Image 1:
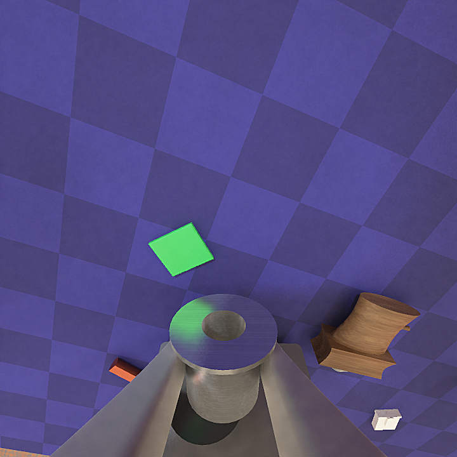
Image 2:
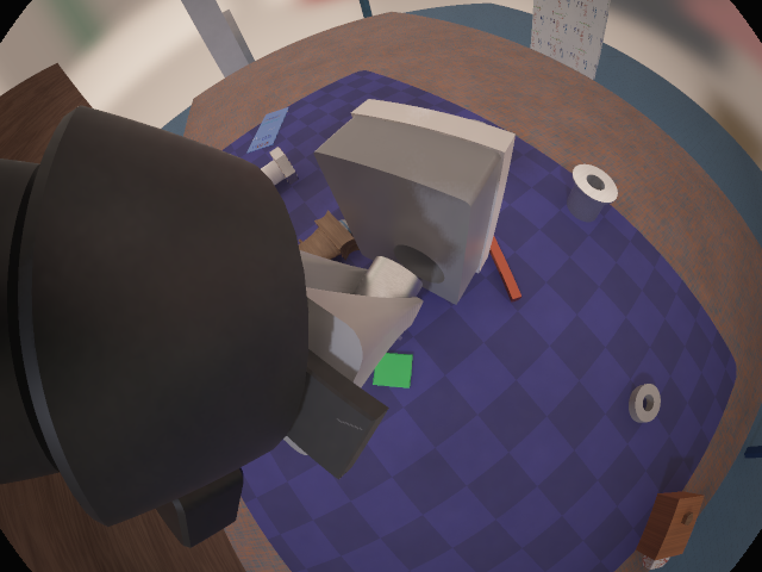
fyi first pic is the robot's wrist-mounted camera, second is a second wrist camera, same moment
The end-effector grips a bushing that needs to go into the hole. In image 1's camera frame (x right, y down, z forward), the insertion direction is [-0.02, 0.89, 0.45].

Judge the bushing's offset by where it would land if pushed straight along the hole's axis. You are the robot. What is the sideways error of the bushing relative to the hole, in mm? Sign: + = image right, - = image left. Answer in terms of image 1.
+7.7 mm
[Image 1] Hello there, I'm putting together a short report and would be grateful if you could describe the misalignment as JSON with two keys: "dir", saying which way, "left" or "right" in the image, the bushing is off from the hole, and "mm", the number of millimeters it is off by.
{"dir": "right", "mm": 7.7}
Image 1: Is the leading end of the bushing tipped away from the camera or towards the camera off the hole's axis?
towards
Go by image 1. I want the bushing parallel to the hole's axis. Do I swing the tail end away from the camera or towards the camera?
towards
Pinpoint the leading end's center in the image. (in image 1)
(222, 385)
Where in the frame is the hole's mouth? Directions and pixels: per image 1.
(205, 399)
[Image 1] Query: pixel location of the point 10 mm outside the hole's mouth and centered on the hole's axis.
(205, 385)
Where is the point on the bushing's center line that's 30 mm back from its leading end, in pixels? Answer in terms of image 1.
(223, 330)
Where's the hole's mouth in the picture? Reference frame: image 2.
(418, 264)
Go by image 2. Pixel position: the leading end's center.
(399, 271)
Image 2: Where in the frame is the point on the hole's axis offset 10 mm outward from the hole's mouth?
(409, 278)
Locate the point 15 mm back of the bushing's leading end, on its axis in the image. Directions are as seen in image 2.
(385, 293)
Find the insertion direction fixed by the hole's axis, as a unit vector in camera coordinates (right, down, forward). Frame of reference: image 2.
[0.56, -0.79, 0.25]
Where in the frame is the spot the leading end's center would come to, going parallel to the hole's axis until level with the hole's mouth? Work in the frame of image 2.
(407, 260)
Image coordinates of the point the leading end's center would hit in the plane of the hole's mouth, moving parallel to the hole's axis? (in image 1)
(222, 397)
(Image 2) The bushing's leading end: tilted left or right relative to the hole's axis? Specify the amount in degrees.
left, 2.9 deg
